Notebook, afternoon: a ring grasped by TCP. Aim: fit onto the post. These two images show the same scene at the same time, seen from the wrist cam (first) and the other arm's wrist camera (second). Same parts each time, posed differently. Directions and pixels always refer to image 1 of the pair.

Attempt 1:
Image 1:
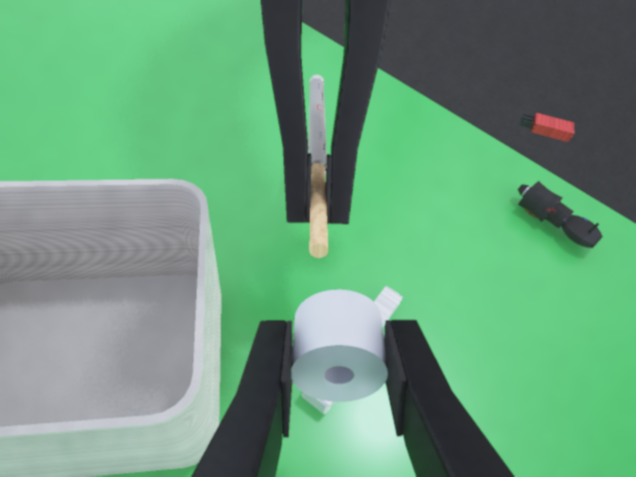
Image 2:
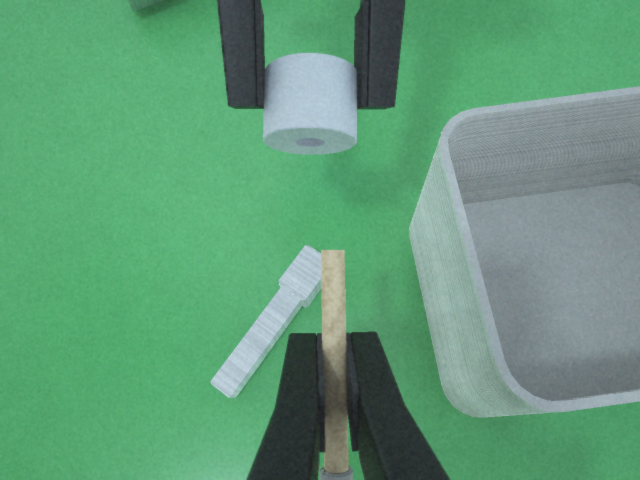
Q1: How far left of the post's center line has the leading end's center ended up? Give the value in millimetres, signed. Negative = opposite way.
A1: -5.2
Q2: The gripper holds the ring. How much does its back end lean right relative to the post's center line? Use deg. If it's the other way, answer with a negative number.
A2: -2
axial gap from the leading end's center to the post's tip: 28.5 mm

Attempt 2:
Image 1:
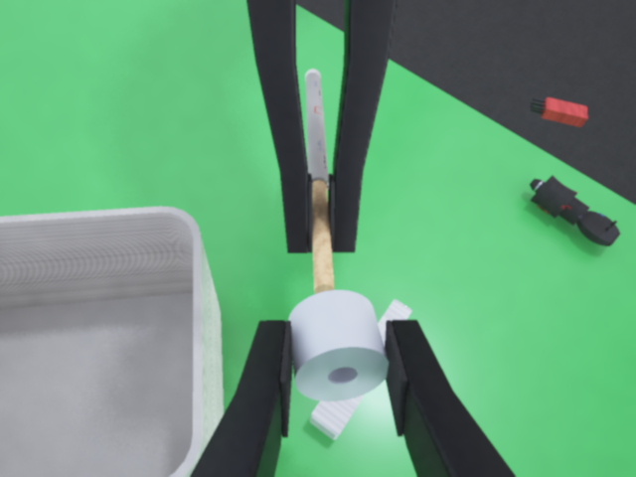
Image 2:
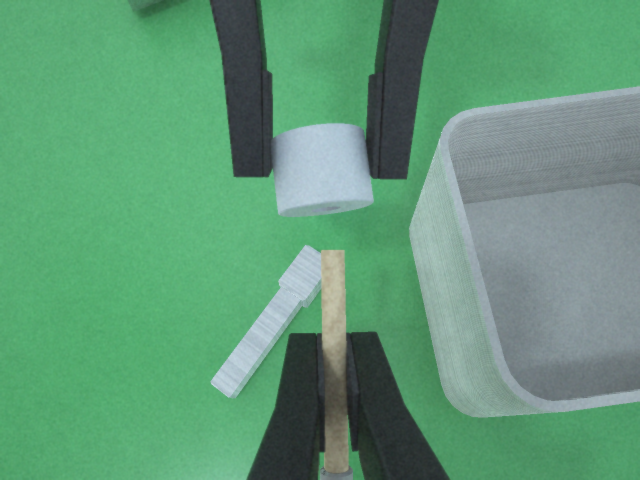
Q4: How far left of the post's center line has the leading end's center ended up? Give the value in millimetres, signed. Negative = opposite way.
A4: -1.5
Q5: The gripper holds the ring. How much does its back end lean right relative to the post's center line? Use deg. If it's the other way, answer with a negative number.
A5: 6
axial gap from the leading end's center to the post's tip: 10.6 mm

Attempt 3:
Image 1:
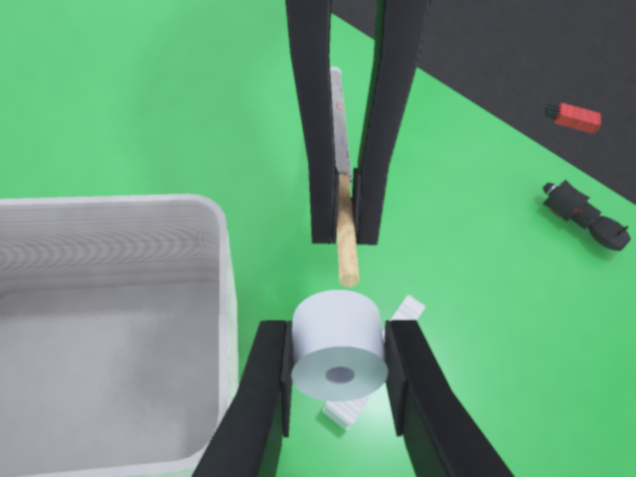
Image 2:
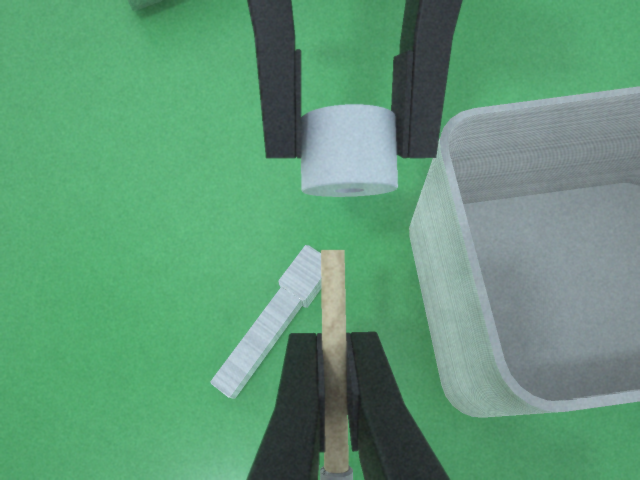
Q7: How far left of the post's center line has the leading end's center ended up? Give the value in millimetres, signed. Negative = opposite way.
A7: 4.6
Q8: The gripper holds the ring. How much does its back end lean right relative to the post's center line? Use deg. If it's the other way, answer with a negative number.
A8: 1
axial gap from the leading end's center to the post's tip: 15.3 mm
